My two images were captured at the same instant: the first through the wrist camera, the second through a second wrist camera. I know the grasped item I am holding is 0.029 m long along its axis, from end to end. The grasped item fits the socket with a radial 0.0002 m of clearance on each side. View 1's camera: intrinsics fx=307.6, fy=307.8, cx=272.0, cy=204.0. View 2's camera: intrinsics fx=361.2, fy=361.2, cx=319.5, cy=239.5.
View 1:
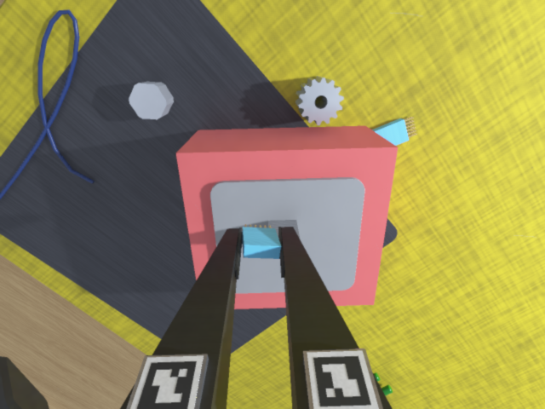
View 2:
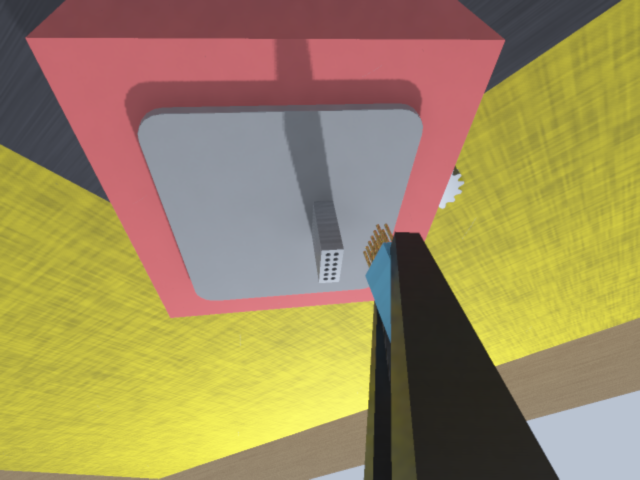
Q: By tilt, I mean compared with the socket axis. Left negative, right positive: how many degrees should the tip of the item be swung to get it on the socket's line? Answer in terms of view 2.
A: 6.0°
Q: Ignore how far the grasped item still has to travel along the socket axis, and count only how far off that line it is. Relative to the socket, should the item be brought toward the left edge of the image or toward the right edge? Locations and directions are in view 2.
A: It should be brought toward the left edge.
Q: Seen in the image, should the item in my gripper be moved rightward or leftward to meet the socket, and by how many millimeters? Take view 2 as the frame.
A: Leftward, 15.0 mm
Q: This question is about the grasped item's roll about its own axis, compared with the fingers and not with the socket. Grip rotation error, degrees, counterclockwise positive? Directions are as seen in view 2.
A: -7.0°
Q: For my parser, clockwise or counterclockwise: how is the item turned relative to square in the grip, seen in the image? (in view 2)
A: clockwise
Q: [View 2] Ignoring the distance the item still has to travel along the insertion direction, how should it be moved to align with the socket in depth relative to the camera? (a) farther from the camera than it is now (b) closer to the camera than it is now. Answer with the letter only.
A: a
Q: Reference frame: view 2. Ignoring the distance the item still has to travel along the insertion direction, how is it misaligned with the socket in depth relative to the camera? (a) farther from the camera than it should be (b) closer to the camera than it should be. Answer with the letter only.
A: b
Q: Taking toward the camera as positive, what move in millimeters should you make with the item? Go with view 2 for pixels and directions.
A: -10.6 mm
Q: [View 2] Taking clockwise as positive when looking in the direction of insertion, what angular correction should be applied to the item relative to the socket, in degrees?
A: -7.4°
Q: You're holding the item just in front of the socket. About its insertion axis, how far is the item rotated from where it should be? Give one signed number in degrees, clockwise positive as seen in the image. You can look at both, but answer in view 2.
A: +7.4°
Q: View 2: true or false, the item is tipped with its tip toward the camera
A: true
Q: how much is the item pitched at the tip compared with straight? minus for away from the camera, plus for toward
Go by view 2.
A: +7.7°
